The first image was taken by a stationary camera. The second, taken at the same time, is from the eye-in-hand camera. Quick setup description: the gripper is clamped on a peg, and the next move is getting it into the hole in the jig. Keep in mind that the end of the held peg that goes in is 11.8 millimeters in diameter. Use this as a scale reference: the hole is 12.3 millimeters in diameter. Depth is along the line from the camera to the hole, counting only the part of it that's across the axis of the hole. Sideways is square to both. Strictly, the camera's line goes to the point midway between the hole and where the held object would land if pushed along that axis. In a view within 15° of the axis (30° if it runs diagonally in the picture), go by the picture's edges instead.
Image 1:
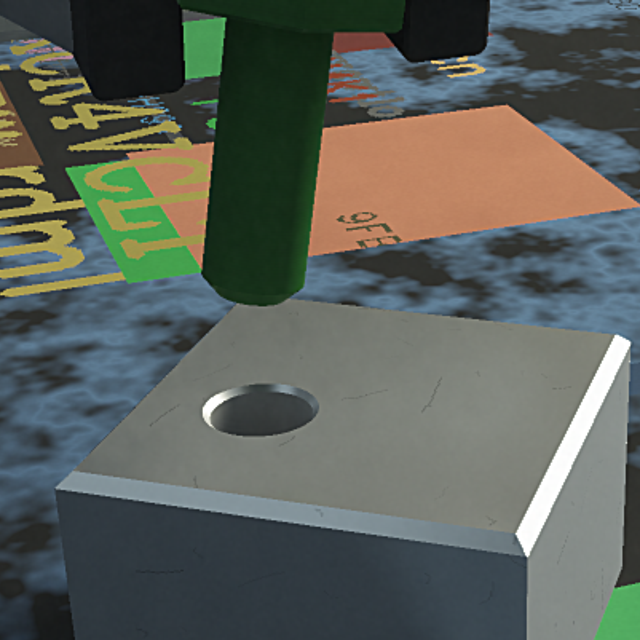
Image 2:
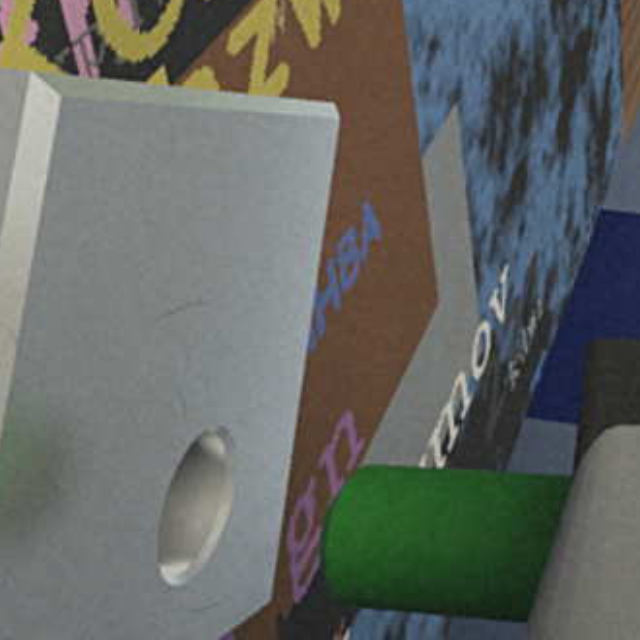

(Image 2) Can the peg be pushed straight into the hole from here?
Not yet. Tilt the peg's rear end 4° toward the bottom of the picture and 11° away from the viewer, pivoting on its leading end. Move the peg 0.6 mm toward the top of the picture. Then guide it straight in.
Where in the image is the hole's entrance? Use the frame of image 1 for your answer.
[261, 409]
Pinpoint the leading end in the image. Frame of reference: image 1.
[251, 295]
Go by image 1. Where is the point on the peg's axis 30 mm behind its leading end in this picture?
[279, 33]
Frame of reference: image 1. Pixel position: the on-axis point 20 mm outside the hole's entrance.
[249, 252]
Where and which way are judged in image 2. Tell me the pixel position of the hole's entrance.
[199, 503]
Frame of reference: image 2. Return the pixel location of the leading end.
[343, 532]
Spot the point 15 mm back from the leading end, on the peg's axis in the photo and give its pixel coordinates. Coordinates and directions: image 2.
[493, 543]
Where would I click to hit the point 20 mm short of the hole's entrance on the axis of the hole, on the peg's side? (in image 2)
[403, 534]
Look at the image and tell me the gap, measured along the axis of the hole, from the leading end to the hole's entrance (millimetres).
14.5 mm
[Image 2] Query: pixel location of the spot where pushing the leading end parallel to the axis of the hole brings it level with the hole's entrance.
[195, 510]
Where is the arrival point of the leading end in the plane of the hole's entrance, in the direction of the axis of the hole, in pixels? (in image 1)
[259, 406]
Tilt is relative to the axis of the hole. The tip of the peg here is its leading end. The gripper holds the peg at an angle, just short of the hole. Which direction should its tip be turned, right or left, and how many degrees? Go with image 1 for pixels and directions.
Right, 10 degrees
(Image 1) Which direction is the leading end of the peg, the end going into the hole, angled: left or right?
left
